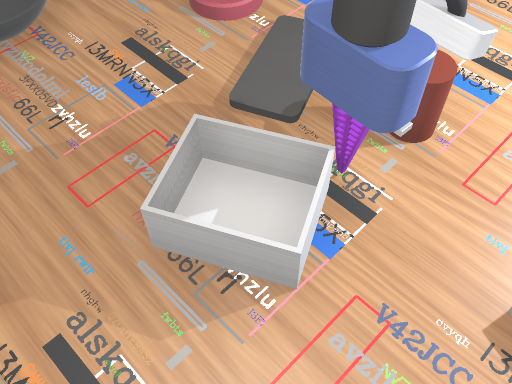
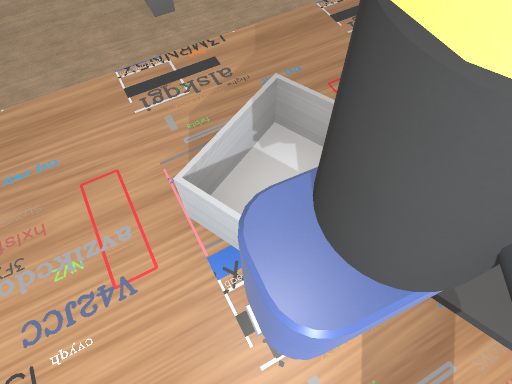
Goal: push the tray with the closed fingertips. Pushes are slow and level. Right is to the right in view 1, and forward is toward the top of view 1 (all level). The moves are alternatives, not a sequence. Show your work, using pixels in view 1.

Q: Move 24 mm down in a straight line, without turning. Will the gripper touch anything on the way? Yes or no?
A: Path of the gripper's tip: (341, 170) to (338, 187)
Height above the table: 5 mm to -20 mm
After 6 mm, a finger hits the table at (338, 175).
Answer: Yes

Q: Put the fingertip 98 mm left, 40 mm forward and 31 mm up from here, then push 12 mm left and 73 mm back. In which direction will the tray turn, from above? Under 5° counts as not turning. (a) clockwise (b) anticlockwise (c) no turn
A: Center of mass: (243, 202)
Path: (229, 114) to (211, 179)
Looking along the push, its line passes 26 mm right of the center of mass.
Pushing on the right turns it counterclockwise.
Answer: b

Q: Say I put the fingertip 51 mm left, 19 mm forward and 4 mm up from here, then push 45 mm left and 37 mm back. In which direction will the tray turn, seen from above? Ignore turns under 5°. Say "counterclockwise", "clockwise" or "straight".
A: Center of mass: (243, 202)
Path: (283, 152) to (232, 184)
Looking along the push, its line passes 28 mm right of the center of mass.
Pushing on the right turns it counterclockwise.
Answer: counterclockwise

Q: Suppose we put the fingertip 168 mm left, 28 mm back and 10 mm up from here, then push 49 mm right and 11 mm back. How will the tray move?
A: Center of mass: (243, 202)
Path: (144, 190) to (202, 200)
Looking along the push, its line passes 1 mm right of the center of mass.
That leaves almost no lever to turn it.
Answer: It slides along with almost no turn.

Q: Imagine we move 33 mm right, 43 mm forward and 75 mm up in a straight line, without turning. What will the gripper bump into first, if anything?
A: Path of the gripper's tip: (341, 170) to (387, 70)
Height above the table: 5 mm to 80 mm
Nothing is in the way.
Answer: Nothing

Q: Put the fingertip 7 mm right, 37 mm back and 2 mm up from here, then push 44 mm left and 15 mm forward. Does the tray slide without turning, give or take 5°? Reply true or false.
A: Center of mass: (243, 202)
Path: (354, 202) to (300, 188)
Looking along the push, its line passes 37 mm right of the center of mass.
Pushing on the right turns it counterclockwise.
Answer: false
